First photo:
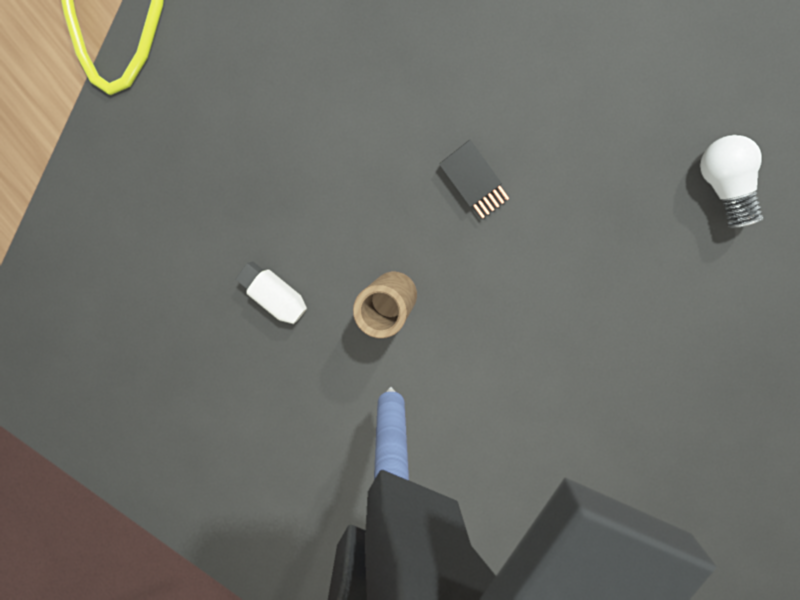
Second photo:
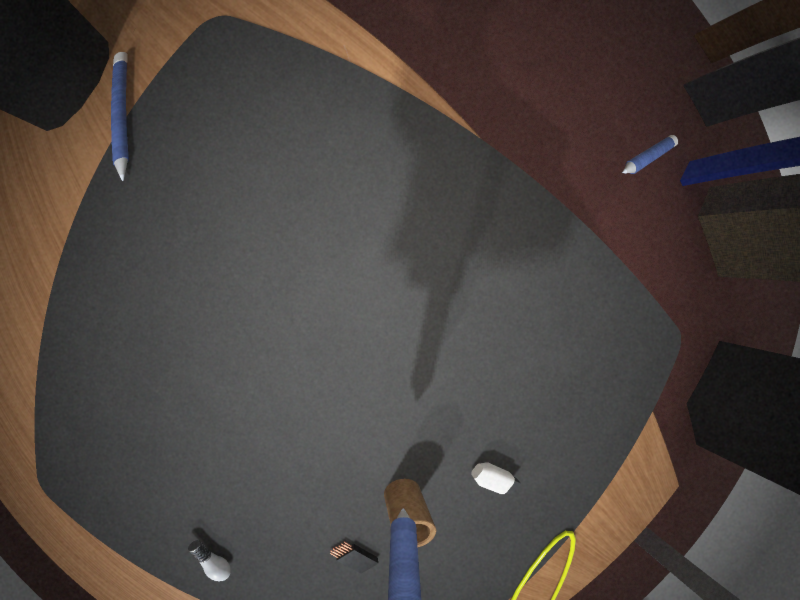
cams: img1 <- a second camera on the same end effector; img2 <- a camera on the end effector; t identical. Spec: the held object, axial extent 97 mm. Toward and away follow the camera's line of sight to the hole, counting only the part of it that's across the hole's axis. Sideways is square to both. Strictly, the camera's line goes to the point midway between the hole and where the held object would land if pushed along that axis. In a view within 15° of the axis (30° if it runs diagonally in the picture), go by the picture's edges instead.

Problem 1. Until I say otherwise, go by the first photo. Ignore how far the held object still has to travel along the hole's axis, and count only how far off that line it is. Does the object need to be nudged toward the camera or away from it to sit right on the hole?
Toward it
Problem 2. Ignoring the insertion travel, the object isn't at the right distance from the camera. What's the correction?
Bring it closer to the camera.
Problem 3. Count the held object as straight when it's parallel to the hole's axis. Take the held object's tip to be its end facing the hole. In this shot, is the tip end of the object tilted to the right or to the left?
It's tilted to the left.
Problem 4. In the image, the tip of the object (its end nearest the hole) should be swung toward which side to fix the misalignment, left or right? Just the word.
right
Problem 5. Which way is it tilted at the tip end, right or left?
left
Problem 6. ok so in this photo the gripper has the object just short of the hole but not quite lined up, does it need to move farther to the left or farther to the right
farther to the left
